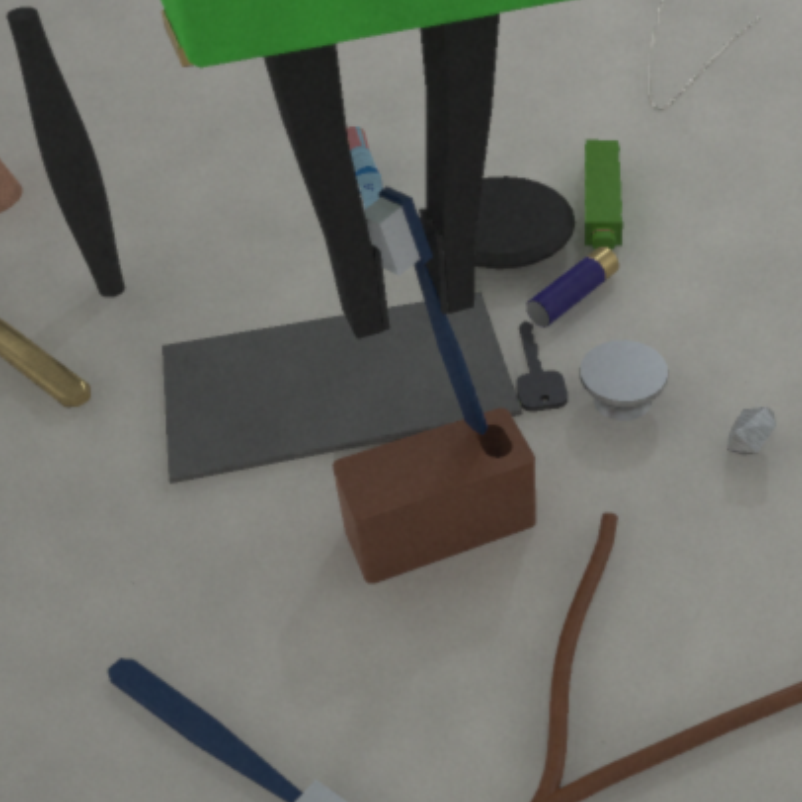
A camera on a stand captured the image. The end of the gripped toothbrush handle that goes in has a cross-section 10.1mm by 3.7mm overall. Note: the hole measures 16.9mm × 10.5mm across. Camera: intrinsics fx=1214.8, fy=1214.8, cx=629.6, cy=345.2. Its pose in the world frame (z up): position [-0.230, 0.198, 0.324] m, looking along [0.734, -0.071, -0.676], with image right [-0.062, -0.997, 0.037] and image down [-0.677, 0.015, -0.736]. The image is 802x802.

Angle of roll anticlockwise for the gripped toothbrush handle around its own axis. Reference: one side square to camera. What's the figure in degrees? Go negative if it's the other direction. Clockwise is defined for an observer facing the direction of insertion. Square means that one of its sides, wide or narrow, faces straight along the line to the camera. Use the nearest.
32
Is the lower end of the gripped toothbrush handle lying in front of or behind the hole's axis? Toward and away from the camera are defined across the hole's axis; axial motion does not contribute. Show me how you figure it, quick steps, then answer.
Bottom at (478, 430), hole at (494, 441)
Gap along the axis ≈ 1.2 mm
Pushed straight in, it lands at (478, 432)
Its miss has a component of 9.5 px away from the viewer
Scale that way ≈ 2.01 px/mm
Offset = 9.5 / 2.01 = 4.7 mm
Final answer: Behind
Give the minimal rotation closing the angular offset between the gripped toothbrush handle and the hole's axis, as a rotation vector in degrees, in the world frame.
[10, 3, 0]
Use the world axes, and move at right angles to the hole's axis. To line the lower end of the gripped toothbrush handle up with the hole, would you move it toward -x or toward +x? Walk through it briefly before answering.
Move to the right ≈ 5.4 mm, along [0.07, -1.00, 0.00]
Move away from the viewer ≈ -4.7 mm, along [1.00, 0.07, 0.00]
x: 5.4 × 0.07 + -4.7 × 1.0 = -4.3 mm
Final answer: -x
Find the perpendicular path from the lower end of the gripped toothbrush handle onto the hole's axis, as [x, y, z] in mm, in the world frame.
[-4.3, -5.7, 0.0]
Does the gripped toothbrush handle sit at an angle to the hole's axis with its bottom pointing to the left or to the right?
Right
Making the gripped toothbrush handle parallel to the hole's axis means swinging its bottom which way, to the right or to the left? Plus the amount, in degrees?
Left, 10°
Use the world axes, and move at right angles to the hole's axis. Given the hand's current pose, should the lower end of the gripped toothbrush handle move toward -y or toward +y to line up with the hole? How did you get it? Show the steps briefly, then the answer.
Move to the right ≈ 5.4 mm, along [0.07, -1.00, 0.00]
Move away from the viewer ≈ -4.7 mm, along [1.00, 0.07, 0.00]
y: 5.4 × -1.0 + -4.7 × 0.07 = -5.7 mm
Final answer: -y
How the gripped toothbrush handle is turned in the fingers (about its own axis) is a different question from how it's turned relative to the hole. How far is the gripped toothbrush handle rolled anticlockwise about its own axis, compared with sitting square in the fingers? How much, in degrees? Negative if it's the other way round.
25
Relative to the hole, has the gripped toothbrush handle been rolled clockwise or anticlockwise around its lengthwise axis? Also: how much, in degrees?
Anticlockwise, 25°
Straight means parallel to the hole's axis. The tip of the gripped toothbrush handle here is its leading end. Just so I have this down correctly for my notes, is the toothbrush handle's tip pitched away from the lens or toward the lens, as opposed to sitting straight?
Away
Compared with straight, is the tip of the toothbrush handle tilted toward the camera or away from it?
The tip is tilted 3° away from the camera.
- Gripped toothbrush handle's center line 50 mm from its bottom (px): (444, 335)
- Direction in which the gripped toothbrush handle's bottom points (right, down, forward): [0.14, 0.68, 0.72]
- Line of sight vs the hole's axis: 43°
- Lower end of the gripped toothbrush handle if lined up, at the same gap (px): (494, 438)
